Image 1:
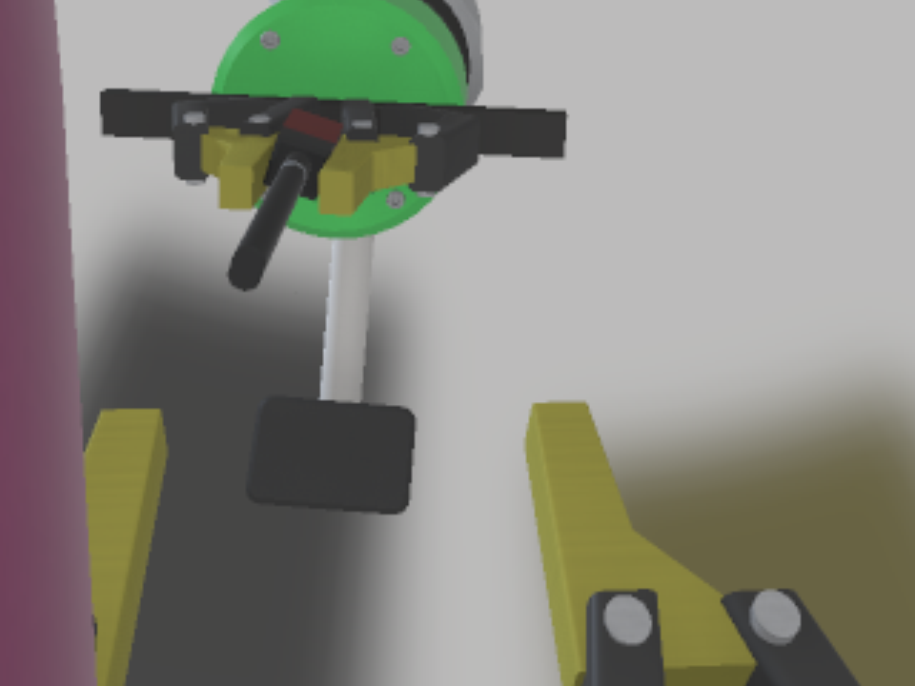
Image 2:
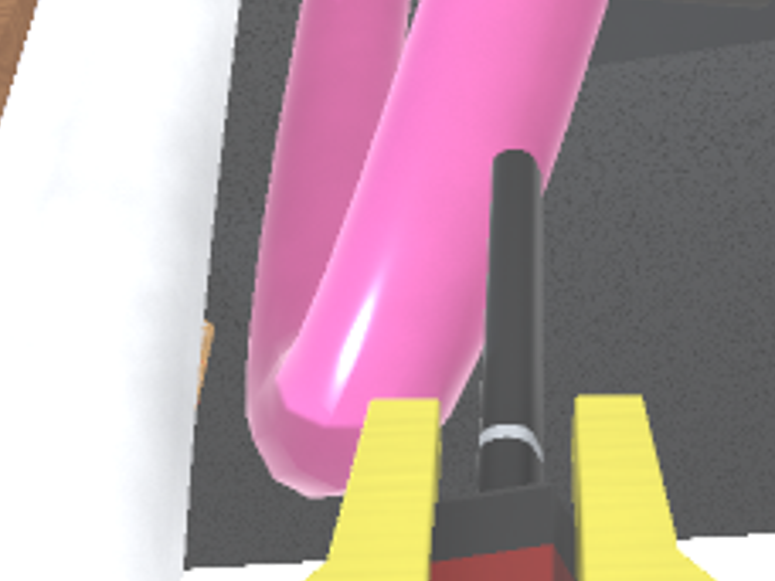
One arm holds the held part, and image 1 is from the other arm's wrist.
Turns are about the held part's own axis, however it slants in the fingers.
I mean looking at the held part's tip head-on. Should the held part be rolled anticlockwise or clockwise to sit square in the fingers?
Anticlockwise
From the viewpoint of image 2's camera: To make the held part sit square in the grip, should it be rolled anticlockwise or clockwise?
Clockwise
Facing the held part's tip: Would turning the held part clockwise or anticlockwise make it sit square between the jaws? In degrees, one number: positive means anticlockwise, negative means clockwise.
+16.9
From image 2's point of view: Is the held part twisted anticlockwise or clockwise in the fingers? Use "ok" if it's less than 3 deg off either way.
Anticlockwise
